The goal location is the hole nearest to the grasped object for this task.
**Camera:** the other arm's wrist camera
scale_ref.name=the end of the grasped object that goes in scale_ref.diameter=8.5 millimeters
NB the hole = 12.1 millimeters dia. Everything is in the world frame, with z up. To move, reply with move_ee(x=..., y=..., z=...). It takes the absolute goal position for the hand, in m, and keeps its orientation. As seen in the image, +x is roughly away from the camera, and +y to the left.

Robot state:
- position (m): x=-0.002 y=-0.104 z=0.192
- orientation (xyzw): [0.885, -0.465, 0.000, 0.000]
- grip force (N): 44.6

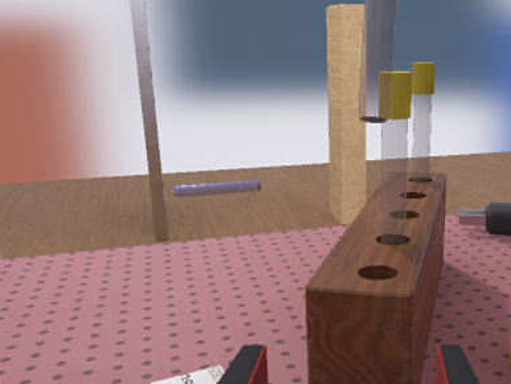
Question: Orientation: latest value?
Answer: [0.885, -0.465, 0.000, 0.000]

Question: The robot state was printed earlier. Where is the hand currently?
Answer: x=-0.002 y=-0.104 z=0.192

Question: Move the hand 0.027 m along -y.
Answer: move_ee(x=-0.002, y=-0.131, z=0.192)

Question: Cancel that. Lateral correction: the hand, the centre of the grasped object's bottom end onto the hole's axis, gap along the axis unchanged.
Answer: move_ee(x=-0.003, y=-0.105, z=0.192)
